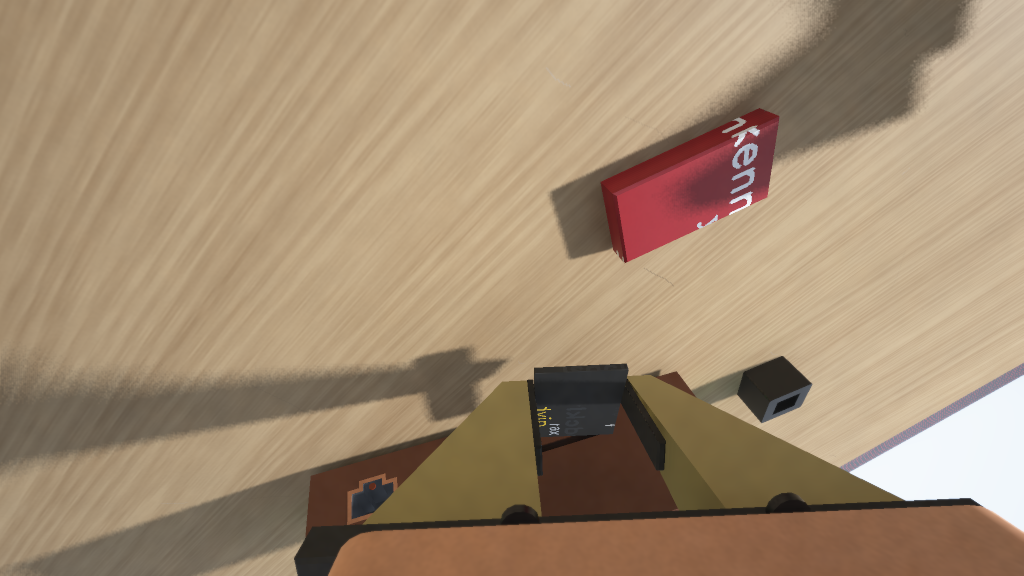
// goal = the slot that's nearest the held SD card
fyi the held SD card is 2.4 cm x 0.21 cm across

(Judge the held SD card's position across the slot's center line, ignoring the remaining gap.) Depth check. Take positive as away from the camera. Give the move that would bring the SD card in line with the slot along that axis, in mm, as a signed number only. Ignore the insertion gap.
+2.5
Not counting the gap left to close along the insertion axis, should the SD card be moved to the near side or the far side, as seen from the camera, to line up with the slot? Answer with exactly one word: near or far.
far
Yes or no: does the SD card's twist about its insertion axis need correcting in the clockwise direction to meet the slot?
No
